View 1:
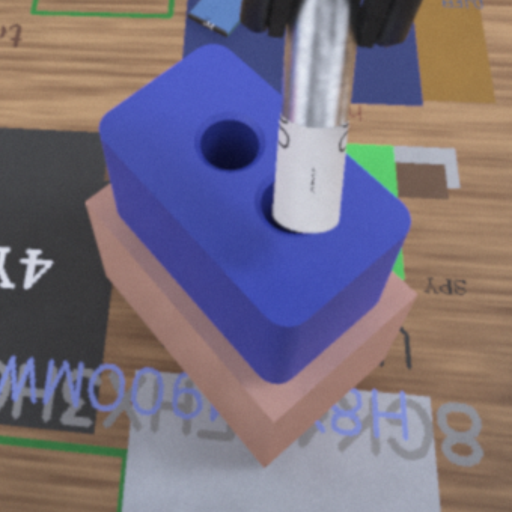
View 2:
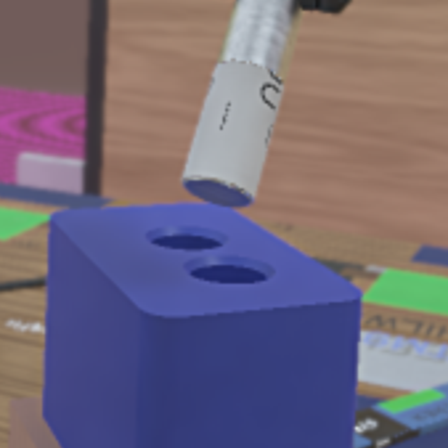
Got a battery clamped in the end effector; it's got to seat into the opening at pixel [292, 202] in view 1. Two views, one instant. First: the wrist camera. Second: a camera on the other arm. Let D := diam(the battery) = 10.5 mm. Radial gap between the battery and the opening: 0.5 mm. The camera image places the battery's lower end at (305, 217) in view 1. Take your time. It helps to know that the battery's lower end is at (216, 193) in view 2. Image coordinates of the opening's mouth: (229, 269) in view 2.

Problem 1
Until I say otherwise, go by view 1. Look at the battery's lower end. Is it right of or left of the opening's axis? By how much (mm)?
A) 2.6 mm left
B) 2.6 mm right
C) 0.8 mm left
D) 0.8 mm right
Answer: B
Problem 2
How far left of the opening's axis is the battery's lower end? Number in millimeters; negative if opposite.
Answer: -2.6
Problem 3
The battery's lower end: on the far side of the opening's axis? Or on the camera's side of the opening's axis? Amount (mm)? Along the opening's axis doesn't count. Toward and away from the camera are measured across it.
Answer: camera's side, 9.3 mm
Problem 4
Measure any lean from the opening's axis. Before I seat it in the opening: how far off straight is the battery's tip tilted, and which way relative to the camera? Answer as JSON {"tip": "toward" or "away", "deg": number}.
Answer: {"tip": "toward", "deg": 35}
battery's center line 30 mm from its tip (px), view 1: (320, 44)
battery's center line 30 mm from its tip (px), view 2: (268, 10)
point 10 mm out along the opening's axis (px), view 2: (232, 203)
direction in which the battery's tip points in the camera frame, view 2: [-0.27, 0.85, -0.45]
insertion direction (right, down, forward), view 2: [-0.04, 1.00, 0.09]
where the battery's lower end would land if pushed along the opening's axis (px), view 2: (212, 288)
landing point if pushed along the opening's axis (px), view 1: (299, 251)
